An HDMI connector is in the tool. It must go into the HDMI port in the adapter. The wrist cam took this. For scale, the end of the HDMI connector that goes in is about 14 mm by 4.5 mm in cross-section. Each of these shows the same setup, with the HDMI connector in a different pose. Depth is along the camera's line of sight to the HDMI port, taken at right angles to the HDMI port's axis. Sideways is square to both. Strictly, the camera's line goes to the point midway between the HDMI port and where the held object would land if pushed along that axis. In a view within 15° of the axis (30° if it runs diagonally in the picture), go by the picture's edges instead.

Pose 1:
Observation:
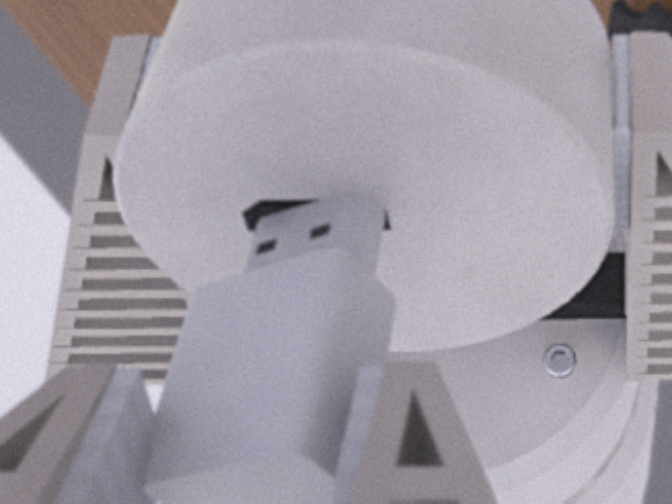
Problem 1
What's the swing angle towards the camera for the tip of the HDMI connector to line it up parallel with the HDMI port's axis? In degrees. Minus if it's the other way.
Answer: -1
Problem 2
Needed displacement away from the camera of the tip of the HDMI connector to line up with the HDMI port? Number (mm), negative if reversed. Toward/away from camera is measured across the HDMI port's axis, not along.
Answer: 0
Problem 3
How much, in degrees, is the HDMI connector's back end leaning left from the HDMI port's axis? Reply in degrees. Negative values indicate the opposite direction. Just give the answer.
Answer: 0
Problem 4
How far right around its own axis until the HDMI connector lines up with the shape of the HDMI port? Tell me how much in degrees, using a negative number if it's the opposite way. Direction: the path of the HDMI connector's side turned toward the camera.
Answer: +24
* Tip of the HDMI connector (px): x=314, y=216

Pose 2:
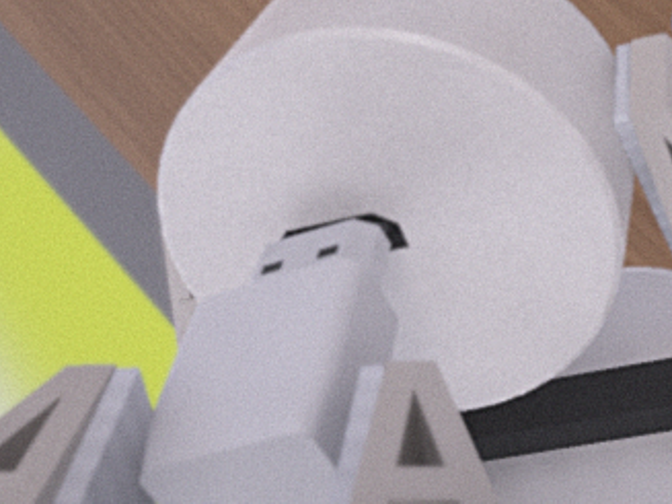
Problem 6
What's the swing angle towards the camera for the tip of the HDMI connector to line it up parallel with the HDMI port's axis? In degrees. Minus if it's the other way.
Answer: -2
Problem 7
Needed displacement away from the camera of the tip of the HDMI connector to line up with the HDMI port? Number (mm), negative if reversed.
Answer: +1
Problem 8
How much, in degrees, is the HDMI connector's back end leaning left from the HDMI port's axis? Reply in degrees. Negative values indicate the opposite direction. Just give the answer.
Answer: -8
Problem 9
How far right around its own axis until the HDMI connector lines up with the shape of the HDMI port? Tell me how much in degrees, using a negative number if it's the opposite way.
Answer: +2
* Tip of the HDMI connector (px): x=319, y=245

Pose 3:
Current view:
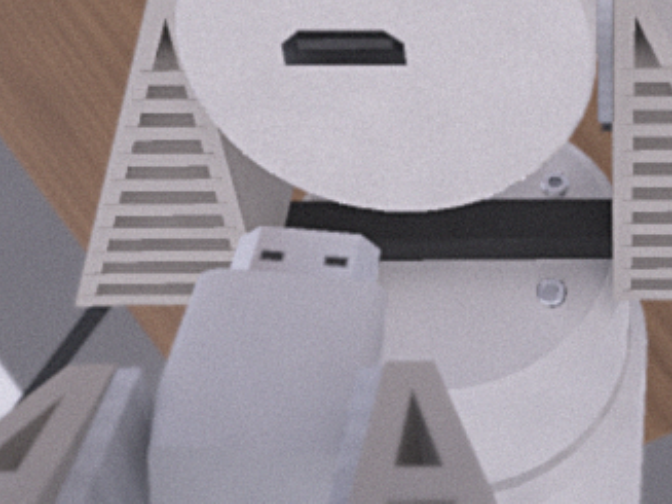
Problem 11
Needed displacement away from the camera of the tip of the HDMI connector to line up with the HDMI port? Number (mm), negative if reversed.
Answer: -6
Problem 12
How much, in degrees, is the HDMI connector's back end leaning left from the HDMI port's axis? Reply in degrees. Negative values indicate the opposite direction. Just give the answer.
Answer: -2
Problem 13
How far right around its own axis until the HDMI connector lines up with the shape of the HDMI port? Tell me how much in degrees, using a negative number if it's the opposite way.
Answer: -10
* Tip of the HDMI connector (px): x=311, y=245
